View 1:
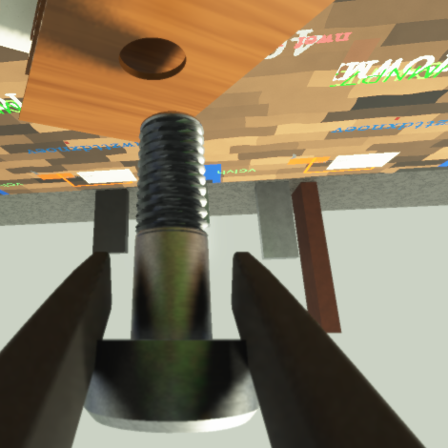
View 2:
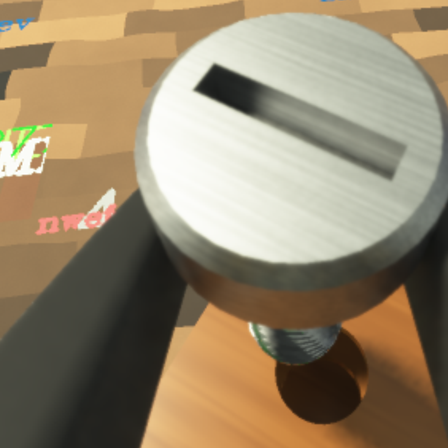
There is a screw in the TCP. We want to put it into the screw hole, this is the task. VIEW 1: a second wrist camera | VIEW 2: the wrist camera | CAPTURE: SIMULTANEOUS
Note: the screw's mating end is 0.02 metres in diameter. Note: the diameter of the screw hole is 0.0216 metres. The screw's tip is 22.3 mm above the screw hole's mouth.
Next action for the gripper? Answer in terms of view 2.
Tilt the screw's rear end 6 degrees farther from the camera, pivoting on its tip. Move the screw 5.6 mm right and 3.4 mm closer to the camera. Then slide it straight in.

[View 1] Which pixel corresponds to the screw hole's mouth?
(152, 60)

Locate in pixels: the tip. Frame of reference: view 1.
(171, 128)

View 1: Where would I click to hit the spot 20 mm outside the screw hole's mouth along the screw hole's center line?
(152, 116)

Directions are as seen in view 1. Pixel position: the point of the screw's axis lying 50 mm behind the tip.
(171, 300)

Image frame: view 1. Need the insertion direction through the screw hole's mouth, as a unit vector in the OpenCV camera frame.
[-0.02, -0.94, 0.33]

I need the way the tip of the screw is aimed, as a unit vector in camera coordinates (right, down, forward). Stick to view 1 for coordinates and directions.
[0.00, -0.91, 0.42]

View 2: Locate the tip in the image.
(295, 314)

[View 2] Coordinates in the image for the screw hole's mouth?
(321, 369)

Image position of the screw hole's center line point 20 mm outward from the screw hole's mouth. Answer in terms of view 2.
(322, 335)

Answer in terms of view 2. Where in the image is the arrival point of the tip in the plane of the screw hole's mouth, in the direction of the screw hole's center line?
(297, 354)

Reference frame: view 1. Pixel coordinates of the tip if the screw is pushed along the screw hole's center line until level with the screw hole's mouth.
(170, 67)
